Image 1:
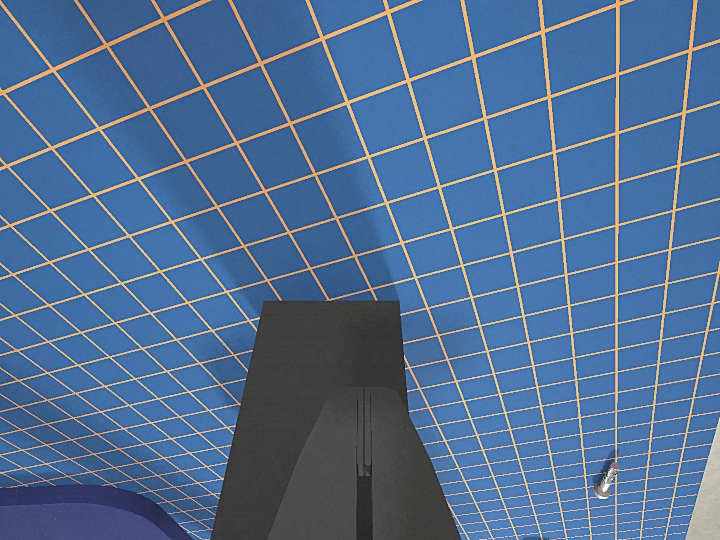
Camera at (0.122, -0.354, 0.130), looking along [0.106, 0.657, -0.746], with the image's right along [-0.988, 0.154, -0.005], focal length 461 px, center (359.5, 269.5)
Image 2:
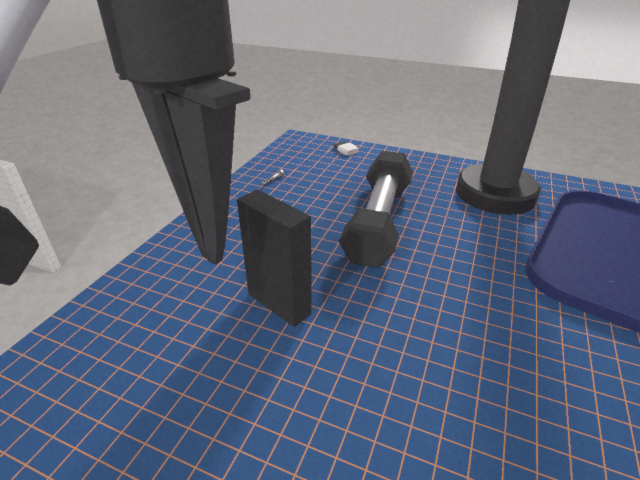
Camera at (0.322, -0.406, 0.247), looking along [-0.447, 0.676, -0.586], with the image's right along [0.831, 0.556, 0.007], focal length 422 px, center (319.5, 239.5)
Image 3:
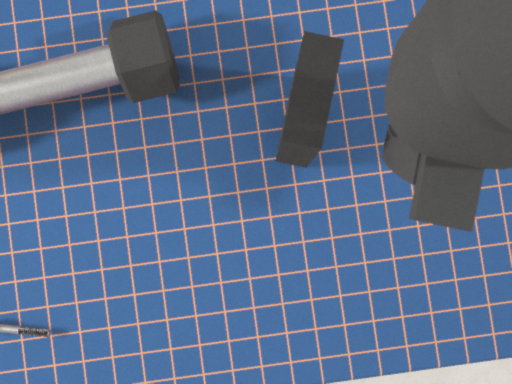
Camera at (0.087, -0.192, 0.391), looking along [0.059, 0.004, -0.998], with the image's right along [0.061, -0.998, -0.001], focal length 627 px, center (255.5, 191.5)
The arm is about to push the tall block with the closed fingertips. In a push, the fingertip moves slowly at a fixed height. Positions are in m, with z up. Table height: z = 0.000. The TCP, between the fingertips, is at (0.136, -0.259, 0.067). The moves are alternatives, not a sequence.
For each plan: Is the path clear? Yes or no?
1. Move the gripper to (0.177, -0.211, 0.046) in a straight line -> No
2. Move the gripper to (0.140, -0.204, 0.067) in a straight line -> No
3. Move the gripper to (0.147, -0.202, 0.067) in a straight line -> No
